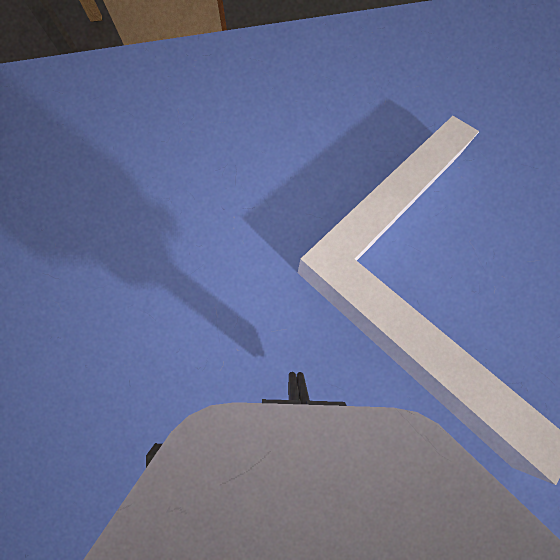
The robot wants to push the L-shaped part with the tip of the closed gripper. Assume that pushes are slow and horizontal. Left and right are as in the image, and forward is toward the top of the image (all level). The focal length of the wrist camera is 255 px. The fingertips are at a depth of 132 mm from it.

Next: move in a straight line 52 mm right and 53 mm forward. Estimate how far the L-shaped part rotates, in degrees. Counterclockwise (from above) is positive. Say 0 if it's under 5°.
0

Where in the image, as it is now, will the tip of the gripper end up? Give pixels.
[381, 285]
